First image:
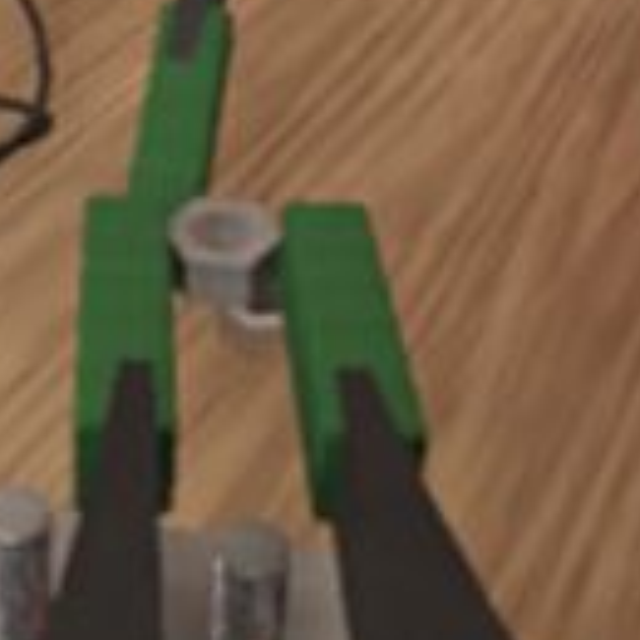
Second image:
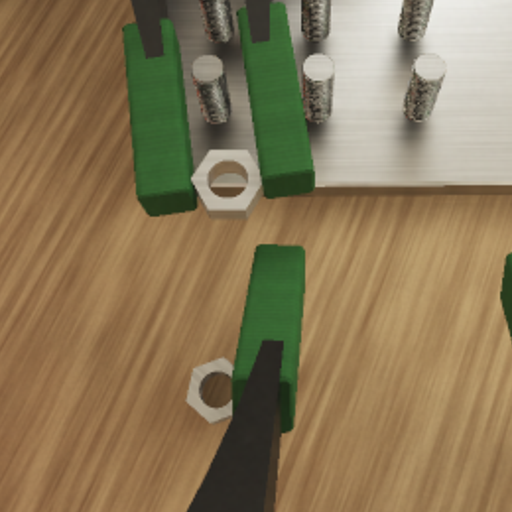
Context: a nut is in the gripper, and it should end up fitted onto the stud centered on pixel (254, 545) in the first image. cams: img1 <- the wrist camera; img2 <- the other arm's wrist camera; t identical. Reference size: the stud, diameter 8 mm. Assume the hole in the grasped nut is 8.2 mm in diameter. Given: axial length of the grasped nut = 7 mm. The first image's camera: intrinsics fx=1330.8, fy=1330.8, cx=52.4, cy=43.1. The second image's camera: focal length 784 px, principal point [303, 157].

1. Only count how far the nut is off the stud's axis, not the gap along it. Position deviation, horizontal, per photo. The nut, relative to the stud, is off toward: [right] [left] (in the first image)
Left
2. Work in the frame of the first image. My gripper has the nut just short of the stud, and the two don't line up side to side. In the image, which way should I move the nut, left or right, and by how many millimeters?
Right, 5.8 mm
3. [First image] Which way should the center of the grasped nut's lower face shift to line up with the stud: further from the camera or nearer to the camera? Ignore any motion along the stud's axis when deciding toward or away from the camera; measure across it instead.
Nearer
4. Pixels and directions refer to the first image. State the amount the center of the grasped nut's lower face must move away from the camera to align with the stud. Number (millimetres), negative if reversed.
-34.1
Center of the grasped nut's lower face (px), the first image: [221, 273]
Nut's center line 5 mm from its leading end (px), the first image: [221, 242]
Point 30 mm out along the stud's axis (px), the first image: [271, 328]
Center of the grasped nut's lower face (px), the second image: [229, 191]
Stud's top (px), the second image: [207, 68]
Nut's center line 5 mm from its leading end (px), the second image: [228, 182]
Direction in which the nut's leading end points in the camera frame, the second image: [-0.03, 0.40, 0.92]
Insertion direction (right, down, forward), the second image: [0.00, 0.39, 0.92]
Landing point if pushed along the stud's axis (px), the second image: [233, 204]
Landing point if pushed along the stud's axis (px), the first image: [218, 326]
